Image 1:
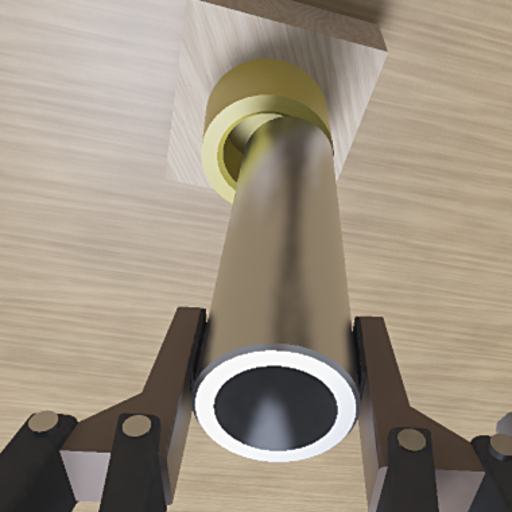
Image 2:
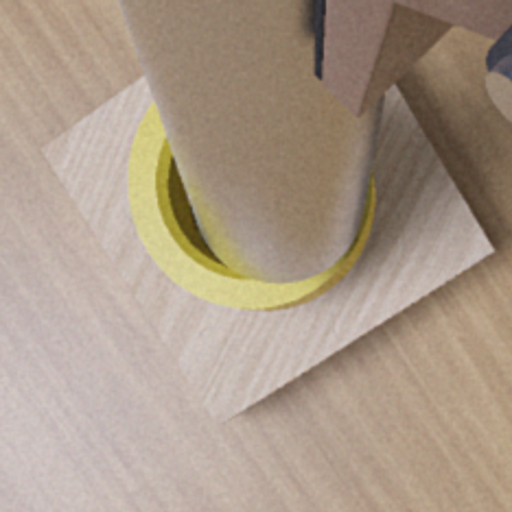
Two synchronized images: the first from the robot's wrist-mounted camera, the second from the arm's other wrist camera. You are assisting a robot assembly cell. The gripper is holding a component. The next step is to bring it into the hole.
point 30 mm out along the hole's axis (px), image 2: [224, 158]
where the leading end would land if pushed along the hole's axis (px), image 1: [287, 154]
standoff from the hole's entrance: 4.9 mm
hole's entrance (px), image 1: [267, 159]

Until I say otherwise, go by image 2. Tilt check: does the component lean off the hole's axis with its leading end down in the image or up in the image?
down

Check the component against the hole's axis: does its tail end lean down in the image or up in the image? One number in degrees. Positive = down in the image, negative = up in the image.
-10
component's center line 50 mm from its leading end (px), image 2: [271, 93]

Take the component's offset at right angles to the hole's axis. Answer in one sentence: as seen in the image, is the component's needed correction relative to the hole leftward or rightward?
Its needed correction is leftward.
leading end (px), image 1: [288, 162]
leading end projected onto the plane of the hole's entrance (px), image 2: [281, 202]
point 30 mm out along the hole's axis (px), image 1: [269, 210]
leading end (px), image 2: [279, 199]

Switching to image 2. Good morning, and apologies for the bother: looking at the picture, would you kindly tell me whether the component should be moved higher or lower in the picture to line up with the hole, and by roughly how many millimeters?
Higher, by 3.7 mm

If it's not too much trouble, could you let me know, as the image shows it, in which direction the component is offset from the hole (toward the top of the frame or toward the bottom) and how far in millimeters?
Toward the bottom of the frame, 3.7 mm
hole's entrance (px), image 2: [249, 183]

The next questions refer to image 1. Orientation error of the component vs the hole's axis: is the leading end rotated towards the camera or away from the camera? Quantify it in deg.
away, 11 deg

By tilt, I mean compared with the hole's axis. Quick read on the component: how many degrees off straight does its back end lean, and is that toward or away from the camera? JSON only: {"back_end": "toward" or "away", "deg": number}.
{"back_end": "toward", "deg": 11}
